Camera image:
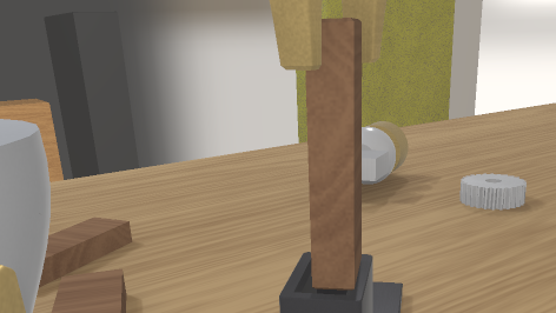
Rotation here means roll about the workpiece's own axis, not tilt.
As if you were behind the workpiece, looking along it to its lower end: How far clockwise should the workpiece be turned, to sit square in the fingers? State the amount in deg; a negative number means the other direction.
23
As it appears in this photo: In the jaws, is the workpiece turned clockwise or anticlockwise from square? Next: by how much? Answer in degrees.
23° anticlockwise
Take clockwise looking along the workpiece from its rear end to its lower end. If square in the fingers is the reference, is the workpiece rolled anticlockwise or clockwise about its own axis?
Anticlockwise
